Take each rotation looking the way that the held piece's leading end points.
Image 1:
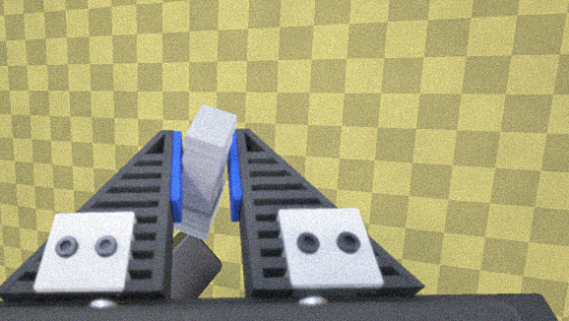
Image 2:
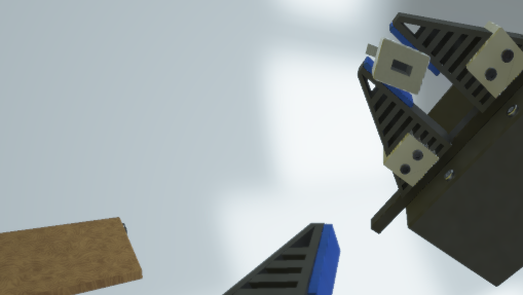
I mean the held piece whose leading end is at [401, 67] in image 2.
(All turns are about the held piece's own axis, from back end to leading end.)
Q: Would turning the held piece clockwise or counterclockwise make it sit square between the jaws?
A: counterclockwise

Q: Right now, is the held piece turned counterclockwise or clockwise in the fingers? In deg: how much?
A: 21 deg clockwise

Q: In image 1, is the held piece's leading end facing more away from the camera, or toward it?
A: away
